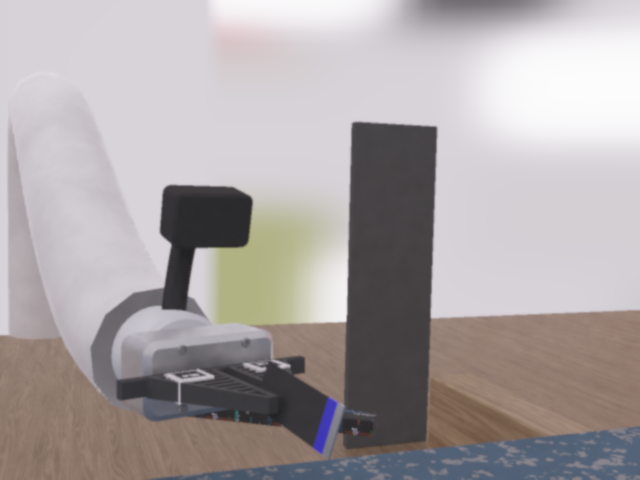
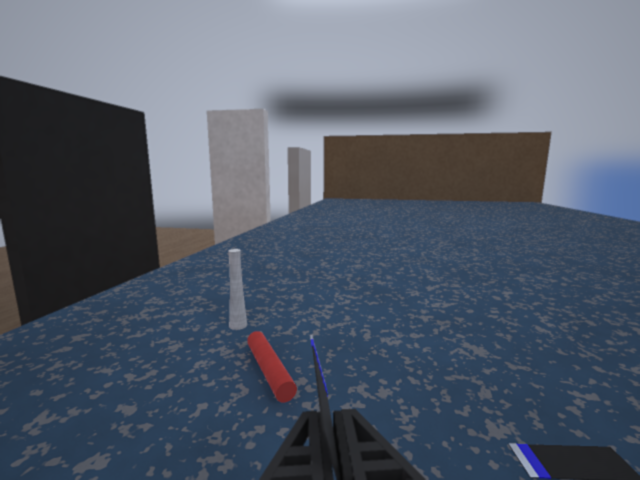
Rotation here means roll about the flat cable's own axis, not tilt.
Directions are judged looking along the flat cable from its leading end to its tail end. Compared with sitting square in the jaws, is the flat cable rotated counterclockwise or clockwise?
clockwise
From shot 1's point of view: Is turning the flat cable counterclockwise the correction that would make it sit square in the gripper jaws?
yes
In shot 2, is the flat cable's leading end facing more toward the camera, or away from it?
away
